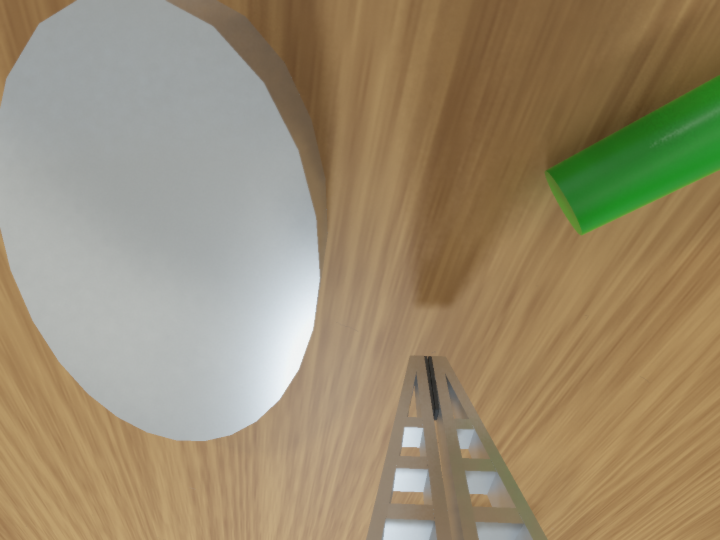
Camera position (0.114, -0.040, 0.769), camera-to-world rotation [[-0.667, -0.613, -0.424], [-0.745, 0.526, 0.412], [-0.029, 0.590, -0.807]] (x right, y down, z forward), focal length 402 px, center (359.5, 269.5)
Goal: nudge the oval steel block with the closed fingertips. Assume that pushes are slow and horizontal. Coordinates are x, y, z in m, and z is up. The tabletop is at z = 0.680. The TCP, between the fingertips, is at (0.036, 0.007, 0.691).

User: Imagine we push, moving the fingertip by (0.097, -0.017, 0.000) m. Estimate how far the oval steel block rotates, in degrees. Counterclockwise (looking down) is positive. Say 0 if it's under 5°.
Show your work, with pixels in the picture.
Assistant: The push goes from (426, 361) to (166, 18).
In the picture, it goes mostly up.
The center of mass is at (183, 276). Projected to the push's height, it's at (181, 280).
The push's line passes right of the center of mass.
Pushing up, right of the center of mass, turns it counterclockwise.
Answer: 20
